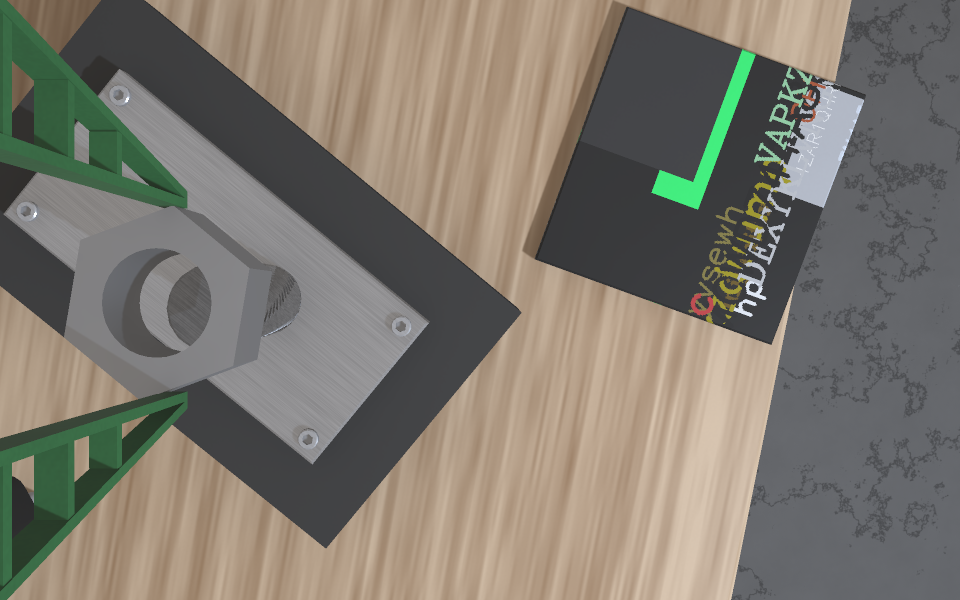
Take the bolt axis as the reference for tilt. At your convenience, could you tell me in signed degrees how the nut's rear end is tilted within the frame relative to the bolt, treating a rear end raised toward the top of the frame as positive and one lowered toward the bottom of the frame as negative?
+3°
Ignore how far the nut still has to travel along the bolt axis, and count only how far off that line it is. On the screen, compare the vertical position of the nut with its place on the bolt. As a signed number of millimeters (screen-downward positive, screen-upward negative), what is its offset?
-2.1 mm
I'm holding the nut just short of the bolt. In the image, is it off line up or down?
up
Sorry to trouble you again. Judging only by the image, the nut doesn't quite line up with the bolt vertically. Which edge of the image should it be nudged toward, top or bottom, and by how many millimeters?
Bottom, 2.1 mm
